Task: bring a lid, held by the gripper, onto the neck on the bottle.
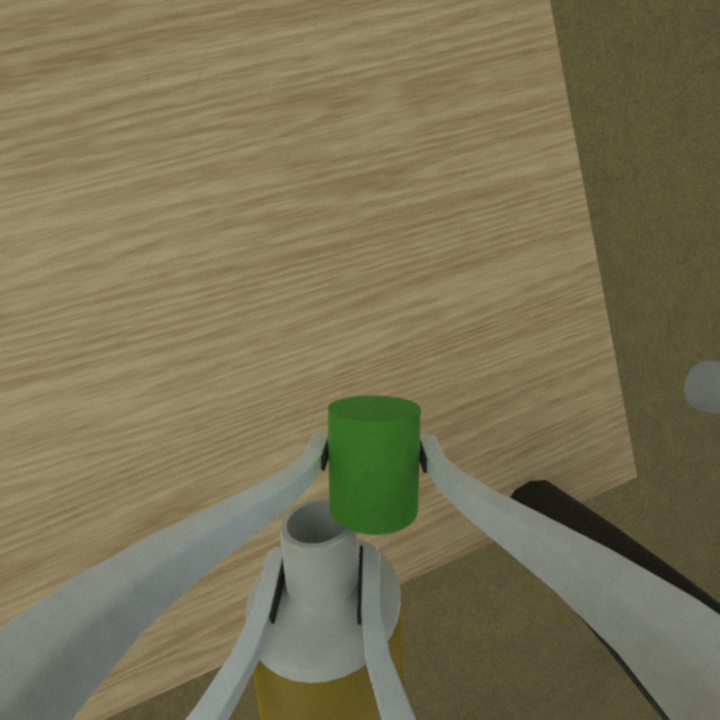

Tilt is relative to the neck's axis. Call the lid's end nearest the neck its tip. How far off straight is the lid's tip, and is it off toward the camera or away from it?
3°, toward the camera
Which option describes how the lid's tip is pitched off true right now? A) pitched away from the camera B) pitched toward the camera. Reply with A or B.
B
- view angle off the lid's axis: 58°
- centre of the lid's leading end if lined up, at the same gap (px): (317, 517)
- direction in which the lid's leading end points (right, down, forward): [0.00, 0.99, 0.14]
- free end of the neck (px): (318, 520)
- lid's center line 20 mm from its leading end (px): (373, 444)
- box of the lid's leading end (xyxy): [329, 484, 418, 535]
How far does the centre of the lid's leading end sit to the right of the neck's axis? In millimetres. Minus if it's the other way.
17.1
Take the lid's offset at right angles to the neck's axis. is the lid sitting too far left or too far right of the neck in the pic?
too far right
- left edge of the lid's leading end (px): (329, 508)
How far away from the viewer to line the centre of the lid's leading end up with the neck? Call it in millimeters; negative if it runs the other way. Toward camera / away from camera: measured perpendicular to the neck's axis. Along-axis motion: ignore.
-2.1
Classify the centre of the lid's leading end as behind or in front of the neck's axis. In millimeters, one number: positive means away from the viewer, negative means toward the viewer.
2.1
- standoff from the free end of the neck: 1.2 mm
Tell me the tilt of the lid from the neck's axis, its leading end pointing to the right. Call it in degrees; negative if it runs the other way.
-3
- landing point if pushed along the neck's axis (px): (373, 510)
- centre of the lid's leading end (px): (373, 506)
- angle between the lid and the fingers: 90°
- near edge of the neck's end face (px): (316, 547)
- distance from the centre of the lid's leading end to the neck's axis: 17.2 mm
